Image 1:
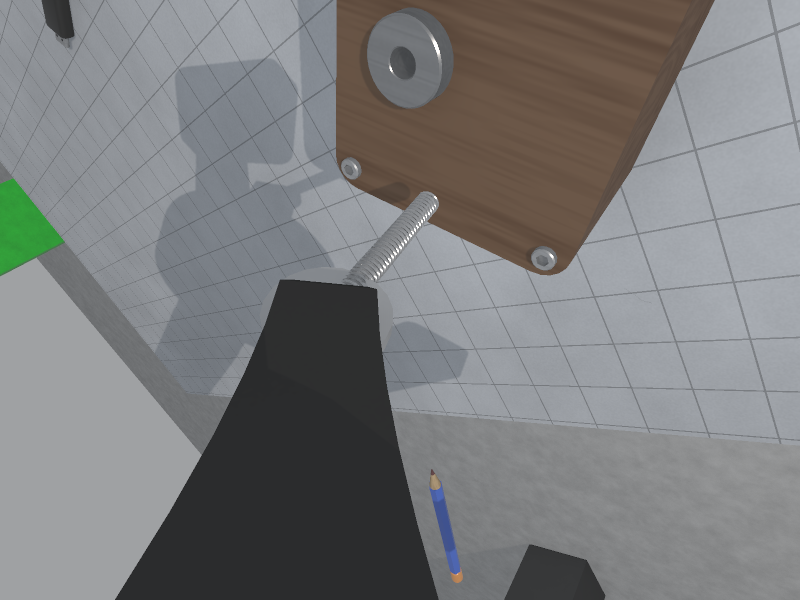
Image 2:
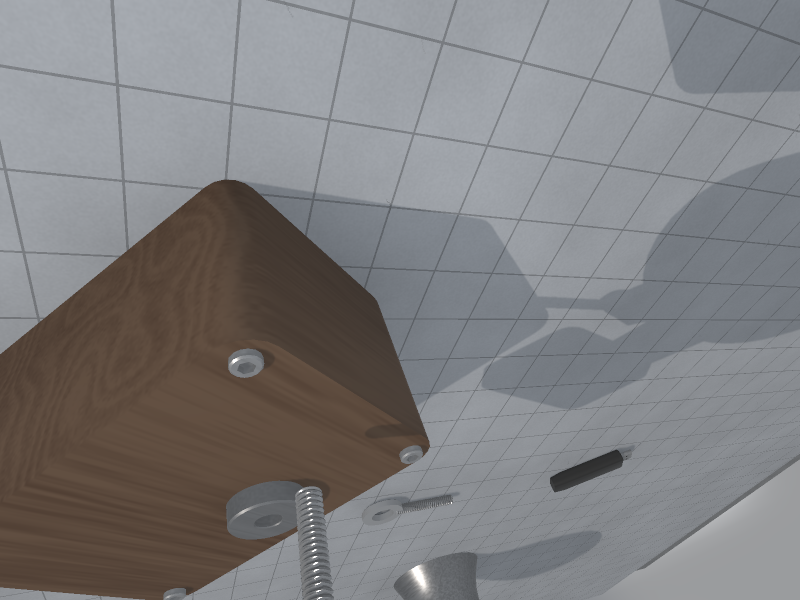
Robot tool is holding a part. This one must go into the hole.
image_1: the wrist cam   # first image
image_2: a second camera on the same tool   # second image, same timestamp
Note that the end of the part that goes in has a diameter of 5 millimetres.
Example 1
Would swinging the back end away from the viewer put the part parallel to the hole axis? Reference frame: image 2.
yes
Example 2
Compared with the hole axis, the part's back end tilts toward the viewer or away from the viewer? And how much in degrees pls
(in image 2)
5 degrees toward
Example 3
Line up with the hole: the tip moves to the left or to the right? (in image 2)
left
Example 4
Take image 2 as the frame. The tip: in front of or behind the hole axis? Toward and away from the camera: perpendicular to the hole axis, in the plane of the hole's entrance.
in front
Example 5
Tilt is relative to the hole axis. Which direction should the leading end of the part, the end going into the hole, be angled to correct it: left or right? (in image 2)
left
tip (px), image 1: x=428, y=201
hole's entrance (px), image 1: x=402, y=63
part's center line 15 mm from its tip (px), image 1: x=395, y=240
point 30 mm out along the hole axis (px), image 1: x=297, y=117
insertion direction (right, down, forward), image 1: [0.55, -0.57, 0.61]
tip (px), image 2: x=308, y=493
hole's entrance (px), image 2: x=268, y=521
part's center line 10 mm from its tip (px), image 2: x=313, y=547
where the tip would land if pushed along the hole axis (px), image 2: x=302, y=457
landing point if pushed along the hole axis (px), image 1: x=446, y=186
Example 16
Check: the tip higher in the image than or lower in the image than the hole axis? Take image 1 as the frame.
lower
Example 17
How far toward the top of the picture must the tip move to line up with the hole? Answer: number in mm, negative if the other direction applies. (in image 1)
+24.9
